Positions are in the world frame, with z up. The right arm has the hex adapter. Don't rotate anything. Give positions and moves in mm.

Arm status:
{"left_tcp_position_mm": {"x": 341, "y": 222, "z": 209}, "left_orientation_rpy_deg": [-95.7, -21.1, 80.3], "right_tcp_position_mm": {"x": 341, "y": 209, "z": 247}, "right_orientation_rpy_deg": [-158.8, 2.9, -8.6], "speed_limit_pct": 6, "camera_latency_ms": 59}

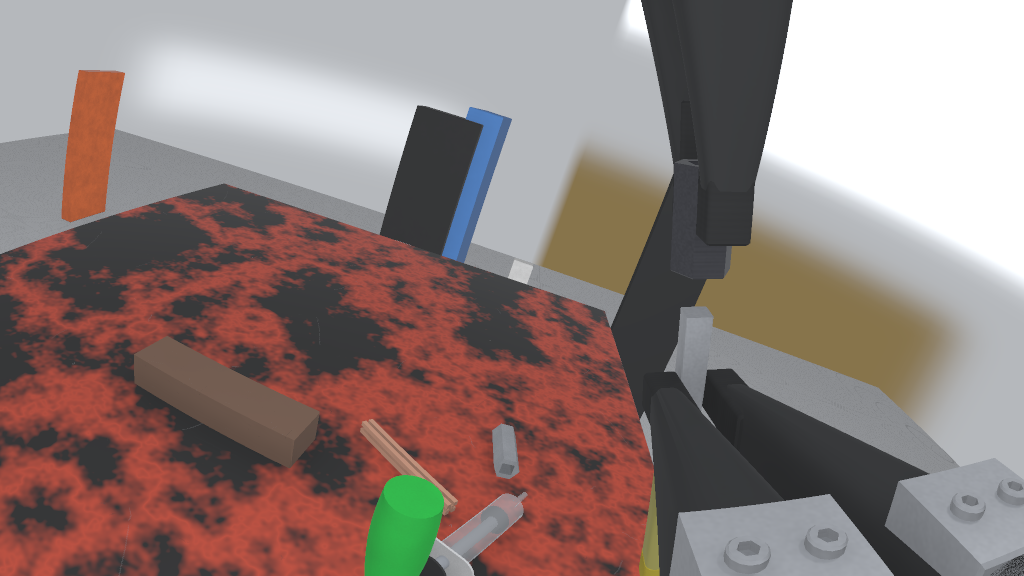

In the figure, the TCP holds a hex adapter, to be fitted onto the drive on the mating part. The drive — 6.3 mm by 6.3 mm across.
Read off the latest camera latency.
59 ms
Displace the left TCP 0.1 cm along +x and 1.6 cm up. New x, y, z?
{"x": 342, "y": 222, "z": 225}
